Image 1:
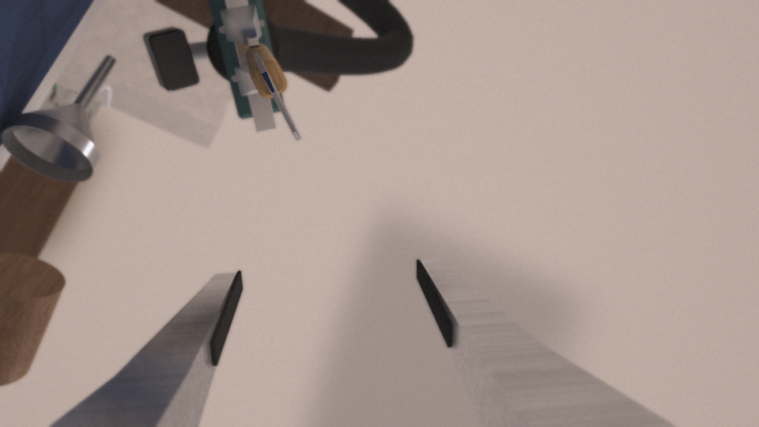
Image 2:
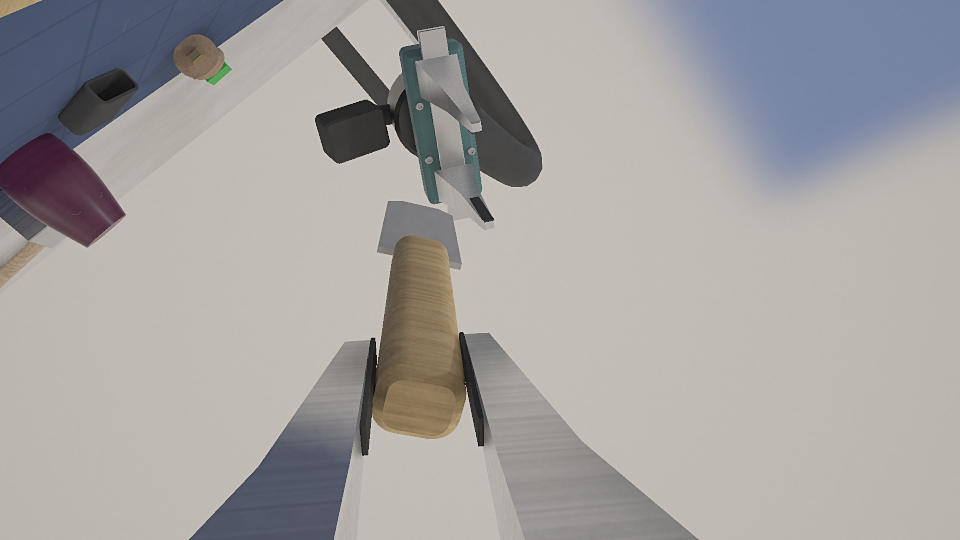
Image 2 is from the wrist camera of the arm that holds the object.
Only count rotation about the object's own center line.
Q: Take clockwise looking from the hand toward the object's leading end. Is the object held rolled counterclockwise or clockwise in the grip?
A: Clockwise
